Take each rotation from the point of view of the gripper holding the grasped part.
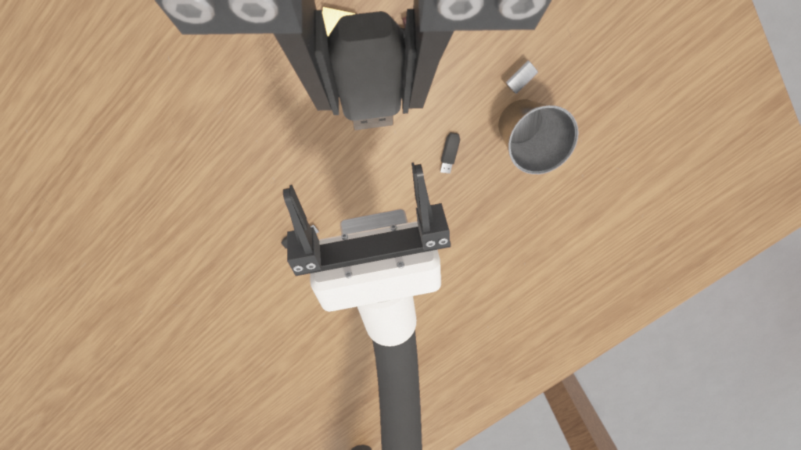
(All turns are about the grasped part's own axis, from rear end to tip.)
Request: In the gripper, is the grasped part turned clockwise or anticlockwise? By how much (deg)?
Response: 6 degrees anticlockwise
